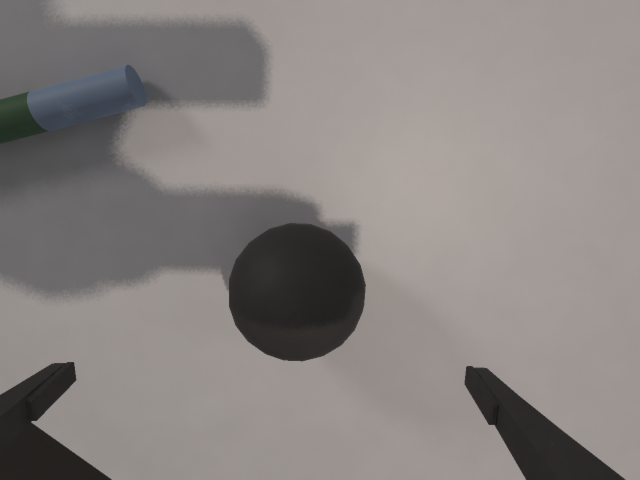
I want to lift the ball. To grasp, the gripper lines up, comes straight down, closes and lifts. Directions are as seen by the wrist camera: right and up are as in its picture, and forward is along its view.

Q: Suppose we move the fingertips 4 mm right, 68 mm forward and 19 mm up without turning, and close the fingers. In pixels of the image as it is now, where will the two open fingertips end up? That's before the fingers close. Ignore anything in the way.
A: [181, 271] and [418, 274]

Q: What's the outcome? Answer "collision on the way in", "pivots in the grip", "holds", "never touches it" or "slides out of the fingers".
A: holds
